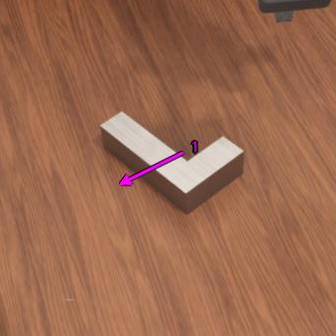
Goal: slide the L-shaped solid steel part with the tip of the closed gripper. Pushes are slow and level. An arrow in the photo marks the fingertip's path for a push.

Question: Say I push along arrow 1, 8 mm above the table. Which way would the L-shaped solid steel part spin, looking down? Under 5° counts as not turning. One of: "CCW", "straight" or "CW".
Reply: CCW
